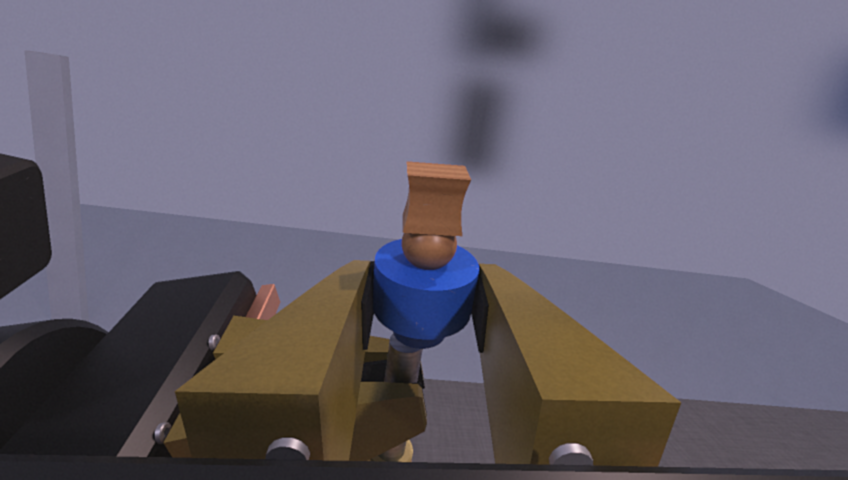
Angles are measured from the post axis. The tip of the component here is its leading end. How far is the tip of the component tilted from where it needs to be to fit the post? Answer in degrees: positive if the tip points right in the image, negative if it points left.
+2°

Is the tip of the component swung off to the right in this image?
Yes.

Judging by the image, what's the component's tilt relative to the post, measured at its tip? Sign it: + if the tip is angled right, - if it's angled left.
2°

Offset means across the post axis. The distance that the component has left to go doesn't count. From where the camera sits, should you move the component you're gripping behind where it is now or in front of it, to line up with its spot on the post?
Behind

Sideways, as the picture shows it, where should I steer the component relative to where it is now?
Further left

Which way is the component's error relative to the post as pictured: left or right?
Right
